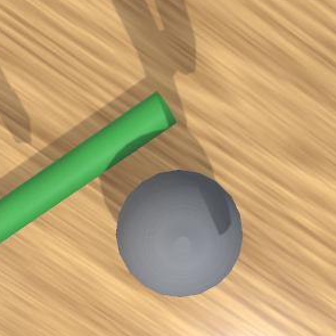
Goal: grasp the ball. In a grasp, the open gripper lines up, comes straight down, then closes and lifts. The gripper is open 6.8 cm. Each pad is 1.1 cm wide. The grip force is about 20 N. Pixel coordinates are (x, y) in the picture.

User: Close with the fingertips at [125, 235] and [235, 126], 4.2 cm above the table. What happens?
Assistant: A finger hits the ball on the way in.
